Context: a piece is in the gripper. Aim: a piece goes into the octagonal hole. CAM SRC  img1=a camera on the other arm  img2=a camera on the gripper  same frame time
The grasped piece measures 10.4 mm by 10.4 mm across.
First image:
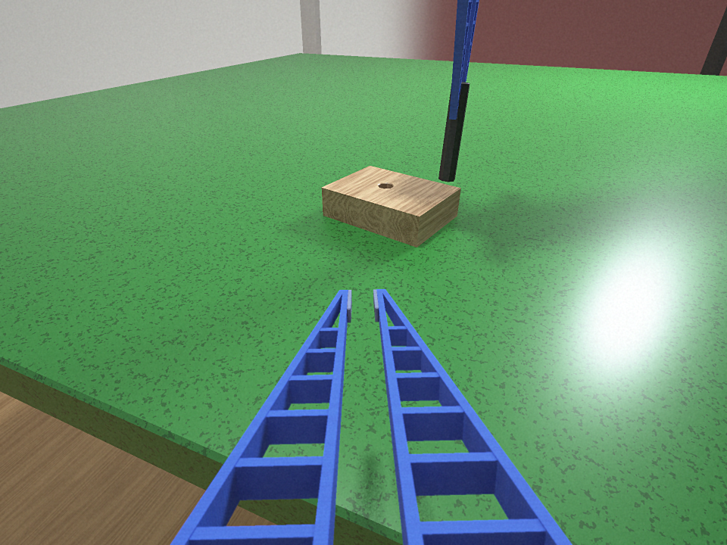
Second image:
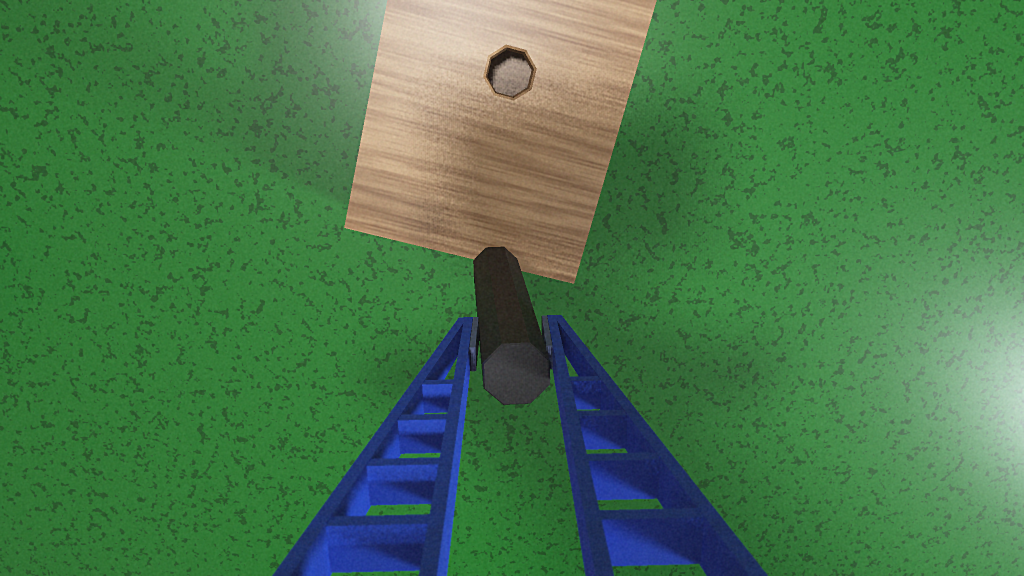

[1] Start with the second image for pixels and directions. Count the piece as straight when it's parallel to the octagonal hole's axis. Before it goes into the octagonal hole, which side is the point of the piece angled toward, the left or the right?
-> It's angled toward the left.

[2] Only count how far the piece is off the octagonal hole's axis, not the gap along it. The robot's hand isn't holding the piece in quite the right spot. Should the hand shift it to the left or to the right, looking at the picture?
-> It should shift it to the right.

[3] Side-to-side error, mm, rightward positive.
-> -3.5 mm

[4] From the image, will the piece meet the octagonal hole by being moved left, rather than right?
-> No

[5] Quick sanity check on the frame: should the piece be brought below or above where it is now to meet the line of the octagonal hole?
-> Above

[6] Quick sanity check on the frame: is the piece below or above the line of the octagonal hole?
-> Below

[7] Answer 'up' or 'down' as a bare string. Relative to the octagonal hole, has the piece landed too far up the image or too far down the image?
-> down
